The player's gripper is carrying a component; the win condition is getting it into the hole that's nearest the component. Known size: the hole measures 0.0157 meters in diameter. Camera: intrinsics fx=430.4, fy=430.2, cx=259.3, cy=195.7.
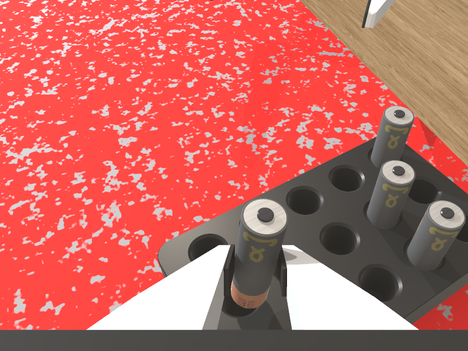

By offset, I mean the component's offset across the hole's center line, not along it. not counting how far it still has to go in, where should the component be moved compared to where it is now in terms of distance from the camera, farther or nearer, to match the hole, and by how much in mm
farther, 1.7 mm
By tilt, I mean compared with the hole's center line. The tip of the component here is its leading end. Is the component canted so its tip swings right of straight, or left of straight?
Left
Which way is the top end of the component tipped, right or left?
It's tipped right.
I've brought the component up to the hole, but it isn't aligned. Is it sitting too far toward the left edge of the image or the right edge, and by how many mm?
The right edge, 3.8 mm
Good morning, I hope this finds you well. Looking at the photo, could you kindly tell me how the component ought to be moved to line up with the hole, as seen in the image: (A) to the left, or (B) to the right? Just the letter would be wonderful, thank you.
A
